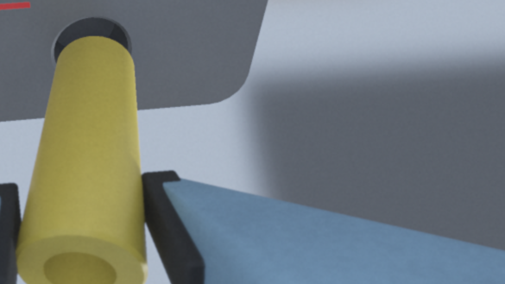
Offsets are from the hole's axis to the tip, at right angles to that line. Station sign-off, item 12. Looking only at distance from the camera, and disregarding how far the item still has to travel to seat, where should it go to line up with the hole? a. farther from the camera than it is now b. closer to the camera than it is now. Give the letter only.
b
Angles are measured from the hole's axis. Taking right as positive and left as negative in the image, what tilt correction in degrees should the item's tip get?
-10.7°
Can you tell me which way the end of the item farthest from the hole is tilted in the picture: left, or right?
Left
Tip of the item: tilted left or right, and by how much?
Right by 10.7°
